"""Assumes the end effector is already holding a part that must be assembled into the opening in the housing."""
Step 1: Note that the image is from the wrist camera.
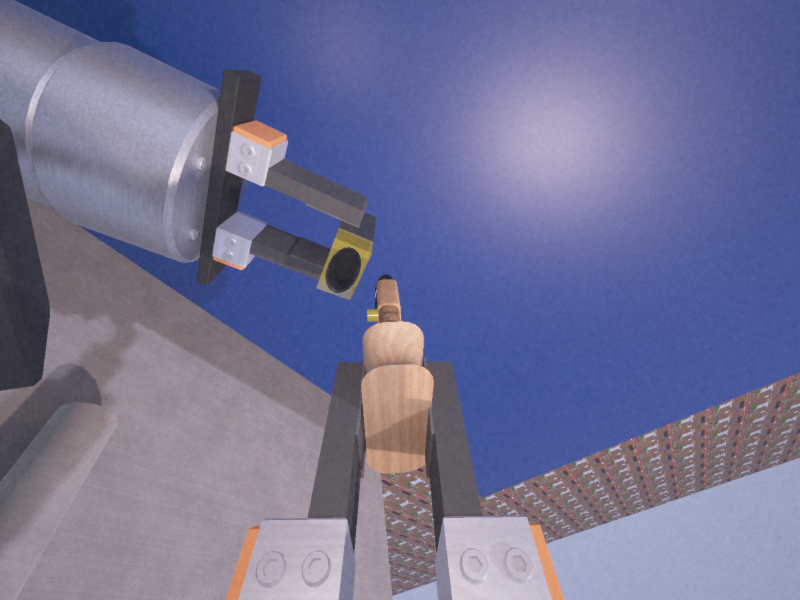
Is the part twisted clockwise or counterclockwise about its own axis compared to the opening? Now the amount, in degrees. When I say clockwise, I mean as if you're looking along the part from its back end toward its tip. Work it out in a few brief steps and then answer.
Across its tip, its midline runs from (375,294) to (397,293)
Matched to the opening, that would run from (376,290) to (396,297)
So it's rolled about 24° counterclockwise
Answer: 24 deg counterclockwise
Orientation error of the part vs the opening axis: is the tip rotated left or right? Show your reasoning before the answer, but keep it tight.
Tip at (386,293)
50 mm back along its center line: (392,368)
If it were straight, that would be at (383,373)
The difference has a component of 8.3 px right
At about 2.88 px/mm, that's 8.3 / 2.88 = 2.9 mm
Its back end leans asin(2.9 / 50) = 3° that way, so its tip points left
Answer: Left
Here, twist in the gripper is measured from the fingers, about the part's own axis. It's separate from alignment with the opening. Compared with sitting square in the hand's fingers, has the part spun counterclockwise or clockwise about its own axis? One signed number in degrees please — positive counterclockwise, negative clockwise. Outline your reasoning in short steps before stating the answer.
Across its tip, its midline runs from (375,294) to (397,293)
Square in the fingers, that would run from (375,294) to (397,293)
So it's rolled about 0°
Answer: 0
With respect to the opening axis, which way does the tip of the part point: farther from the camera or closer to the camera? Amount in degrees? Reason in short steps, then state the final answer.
If it were straight, the part would be seen about 34° from end-on
It's seen about 31° from end-on
Its back end leans 34 - 31 = 3° closer to the camera, so its tip points farther from the camera
Answer: 3 deg farther
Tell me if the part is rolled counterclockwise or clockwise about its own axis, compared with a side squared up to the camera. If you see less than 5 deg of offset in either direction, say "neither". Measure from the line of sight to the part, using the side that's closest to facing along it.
neither
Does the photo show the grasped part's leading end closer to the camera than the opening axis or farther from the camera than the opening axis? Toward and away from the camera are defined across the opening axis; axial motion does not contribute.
Farther
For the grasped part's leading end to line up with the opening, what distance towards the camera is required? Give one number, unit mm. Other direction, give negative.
7.3
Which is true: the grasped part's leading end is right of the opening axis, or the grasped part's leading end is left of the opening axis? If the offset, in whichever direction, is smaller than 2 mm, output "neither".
Right
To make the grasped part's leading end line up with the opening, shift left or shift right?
Left
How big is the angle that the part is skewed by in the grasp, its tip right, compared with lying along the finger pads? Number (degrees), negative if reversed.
-4
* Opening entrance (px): (343,271)
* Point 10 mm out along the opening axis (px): (340,282)
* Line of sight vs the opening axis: 31 deg
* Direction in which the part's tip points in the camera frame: [-0.08, -0.53, 0.84]
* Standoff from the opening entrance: 2.5 mm
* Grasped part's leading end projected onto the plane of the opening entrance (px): (386,290)
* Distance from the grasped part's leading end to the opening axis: 22.4 mm
